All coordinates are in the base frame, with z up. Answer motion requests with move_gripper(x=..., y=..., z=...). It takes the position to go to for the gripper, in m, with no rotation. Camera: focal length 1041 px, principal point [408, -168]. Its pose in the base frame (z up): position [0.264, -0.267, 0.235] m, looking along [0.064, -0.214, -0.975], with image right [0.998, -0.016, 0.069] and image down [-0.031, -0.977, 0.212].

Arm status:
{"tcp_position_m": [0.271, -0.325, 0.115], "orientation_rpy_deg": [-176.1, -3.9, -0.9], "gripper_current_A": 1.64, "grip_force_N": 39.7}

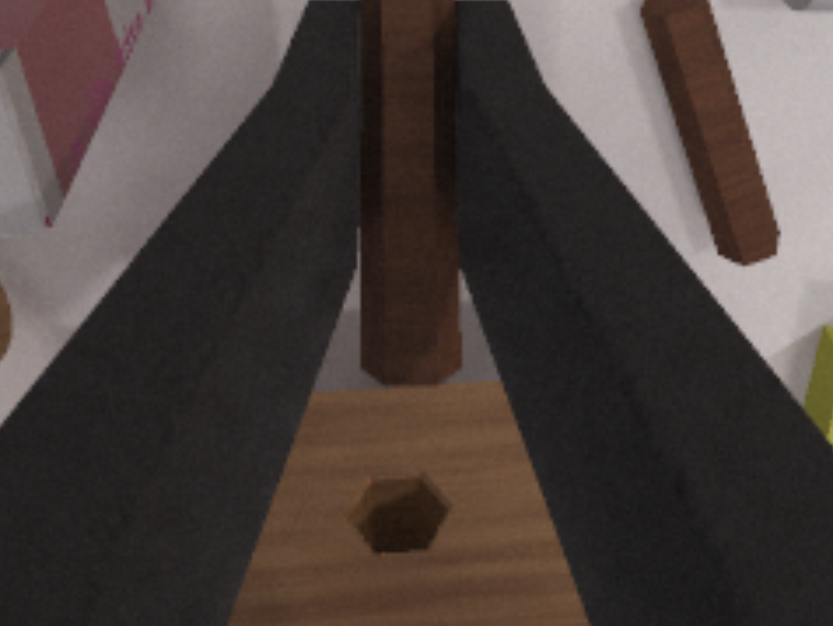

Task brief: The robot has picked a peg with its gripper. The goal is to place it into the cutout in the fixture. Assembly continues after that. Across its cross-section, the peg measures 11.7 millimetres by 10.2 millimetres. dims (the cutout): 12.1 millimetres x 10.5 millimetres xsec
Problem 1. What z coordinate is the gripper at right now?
0.115
